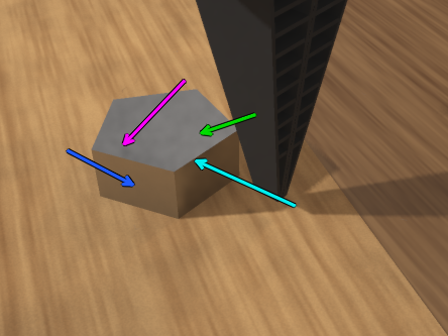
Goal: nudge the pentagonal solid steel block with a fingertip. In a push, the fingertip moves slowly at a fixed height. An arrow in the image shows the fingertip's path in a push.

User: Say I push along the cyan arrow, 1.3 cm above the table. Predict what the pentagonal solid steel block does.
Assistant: It slides along with almost no turn.
